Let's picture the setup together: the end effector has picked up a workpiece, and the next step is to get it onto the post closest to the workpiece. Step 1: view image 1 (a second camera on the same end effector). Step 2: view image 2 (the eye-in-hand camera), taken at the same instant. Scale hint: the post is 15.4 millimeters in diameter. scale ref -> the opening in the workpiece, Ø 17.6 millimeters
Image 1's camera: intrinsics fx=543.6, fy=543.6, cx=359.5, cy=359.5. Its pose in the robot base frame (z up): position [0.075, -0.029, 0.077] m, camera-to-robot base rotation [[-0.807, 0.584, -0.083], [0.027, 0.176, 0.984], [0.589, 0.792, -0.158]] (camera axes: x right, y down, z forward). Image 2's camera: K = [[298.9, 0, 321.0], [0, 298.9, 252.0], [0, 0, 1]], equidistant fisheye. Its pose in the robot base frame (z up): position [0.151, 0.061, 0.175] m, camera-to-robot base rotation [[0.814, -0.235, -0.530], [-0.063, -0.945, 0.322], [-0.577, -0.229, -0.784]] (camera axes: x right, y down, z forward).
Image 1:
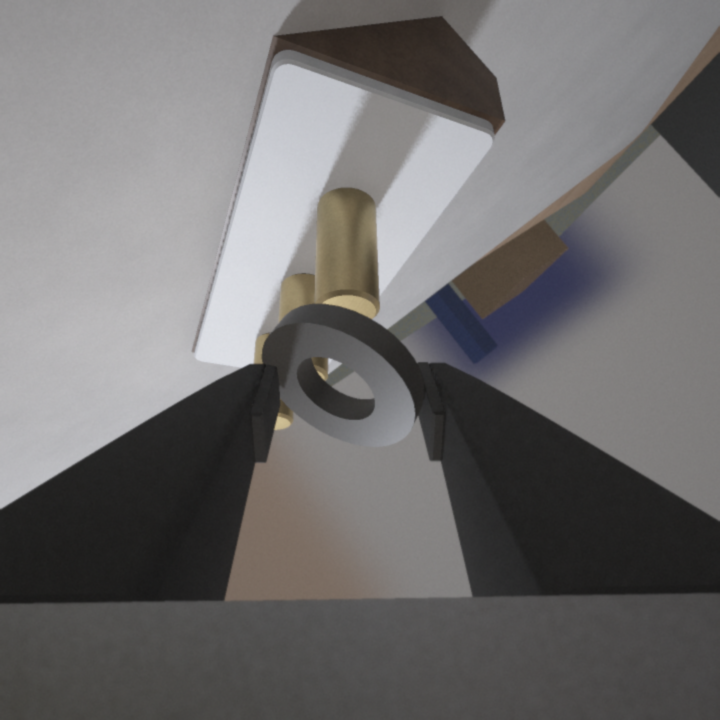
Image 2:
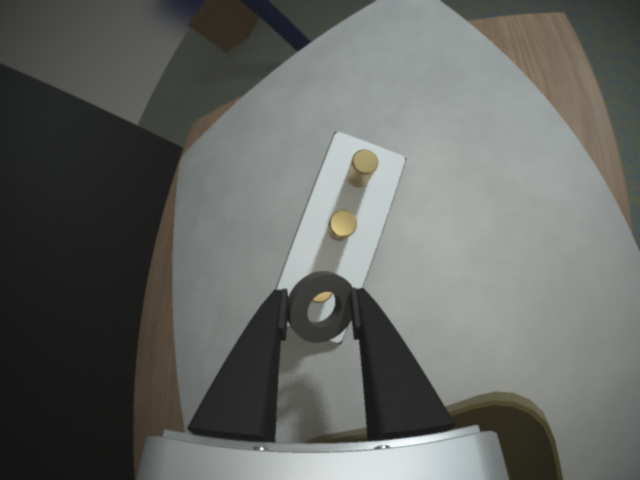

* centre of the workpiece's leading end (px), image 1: [348, 369]
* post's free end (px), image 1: [347, 311]
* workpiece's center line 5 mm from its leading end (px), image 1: [337, 385]
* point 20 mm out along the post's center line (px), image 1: [347, 389]
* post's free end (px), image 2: [319, 289]
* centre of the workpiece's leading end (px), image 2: [319, 305]
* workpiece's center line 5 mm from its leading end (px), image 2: [323, 308]
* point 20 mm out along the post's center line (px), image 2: [319, 293]
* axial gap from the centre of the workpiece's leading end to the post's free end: 17.9 mm
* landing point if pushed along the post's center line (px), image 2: [319, 299]
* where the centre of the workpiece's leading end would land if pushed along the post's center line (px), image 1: [348, 297]

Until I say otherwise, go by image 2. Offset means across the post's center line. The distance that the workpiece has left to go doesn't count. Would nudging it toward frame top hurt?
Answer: No

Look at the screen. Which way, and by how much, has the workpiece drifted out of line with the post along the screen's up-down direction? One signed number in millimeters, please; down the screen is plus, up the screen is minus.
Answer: +5.8 mm

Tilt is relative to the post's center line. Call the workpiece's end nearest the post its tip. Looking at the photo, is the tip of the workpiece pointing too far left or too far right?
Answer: It's pointing too far left.

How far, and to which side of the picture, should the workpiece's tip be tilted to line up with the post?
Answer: 26° to the right

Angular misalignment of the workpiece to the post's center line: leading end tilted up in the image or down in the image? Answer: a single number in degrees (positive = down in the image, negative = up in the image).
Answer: -13

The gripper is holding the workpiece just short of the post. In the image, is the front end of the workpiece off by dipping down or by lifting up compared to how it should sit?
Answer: up
